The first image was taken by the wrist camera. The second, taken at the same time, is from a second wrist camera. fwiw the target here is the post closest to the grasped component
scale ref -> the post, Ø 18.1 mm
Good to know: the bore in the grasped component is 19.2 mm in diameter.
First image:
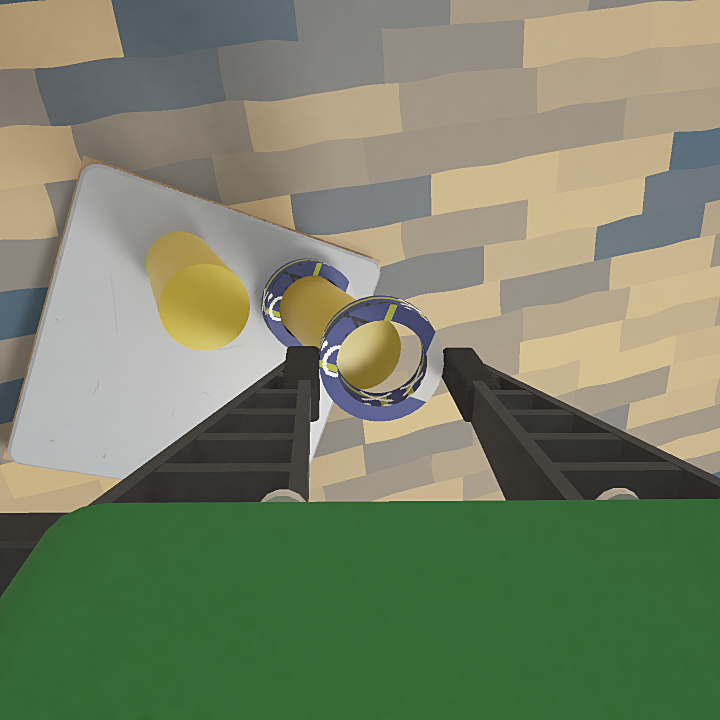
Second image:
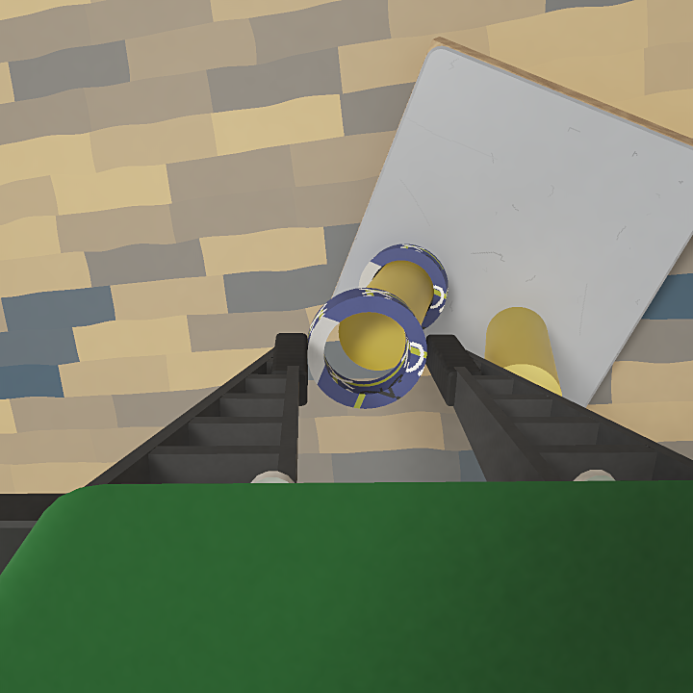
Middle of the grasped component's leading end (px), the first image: (378, 352)
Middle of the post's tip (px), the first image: (364, 352)
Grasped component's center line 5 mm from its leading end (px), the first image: (380, 360)
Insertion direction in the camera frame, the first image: [-0.35, -0.31, 0.89]
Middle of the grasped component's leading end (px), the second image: (364, 342)
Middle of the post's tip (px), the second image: (375, 334)
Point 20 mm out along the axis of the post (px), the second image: (357, 364)
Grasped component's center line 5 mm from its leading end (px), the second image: (366, 350)
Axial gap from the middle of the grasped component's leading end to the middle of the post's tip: 4 mm
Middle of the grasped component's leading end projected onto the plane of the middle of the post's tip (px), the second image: (367, 337)
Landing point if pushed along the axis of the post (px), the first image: (372, 347)

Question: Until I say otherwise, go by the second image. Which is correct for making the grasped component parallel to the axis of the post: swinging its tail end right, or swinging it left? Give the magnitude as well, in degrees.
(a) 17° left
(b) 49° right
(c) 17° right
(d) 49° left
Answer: a

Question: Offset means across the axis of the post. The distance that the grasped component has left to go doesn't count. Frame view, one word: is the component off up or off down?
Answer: down

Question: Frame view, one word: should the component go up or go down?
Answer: up

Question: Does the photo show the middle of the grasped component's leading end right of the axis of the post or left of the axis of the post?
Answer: Left

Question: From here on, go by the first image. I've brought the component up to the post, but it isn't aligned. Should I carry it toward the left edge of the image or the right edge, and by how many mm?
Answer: The left edge, 2 mm
